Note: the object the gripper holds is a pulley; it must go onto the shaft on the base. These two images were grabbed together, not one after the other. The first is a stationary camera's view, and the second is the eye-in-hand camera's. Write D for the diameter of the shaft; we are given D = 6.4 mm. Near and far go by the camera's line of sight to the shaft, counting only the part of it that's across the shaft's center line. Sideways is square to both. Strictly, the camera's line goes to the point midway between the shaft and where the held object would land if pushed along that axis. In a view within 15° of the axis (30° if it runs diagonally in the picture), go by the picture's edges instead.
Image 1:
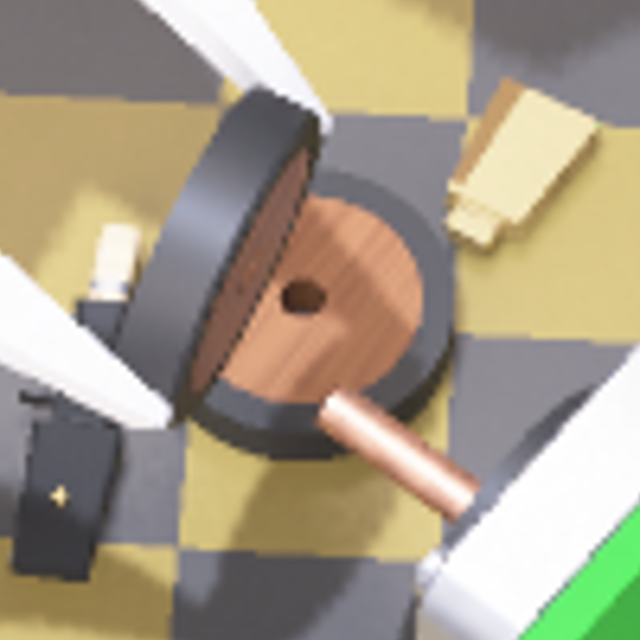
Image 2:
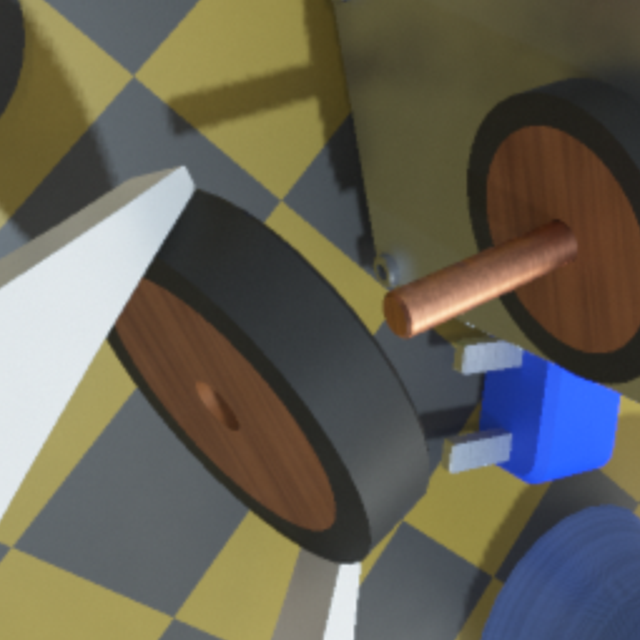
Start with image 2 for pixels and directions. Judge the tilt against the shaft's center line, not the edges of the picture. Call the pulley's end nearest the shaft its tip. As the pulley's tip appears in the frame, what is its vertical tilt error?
Tip tilted up
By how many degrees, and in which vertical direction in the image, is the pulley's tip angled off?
16° up
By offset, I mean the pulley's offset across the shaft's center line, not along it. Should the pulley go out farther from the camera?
Yes
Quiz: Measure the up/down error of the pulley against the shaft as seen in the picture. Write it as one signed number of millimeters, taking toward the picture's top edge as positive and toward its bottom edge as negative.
+1.7 mm
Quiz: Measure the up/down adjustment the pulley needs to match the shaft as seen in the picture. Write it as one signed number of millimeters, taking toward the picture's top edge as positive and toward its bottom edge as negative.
-1.7 mm
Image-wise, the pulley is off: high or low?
High
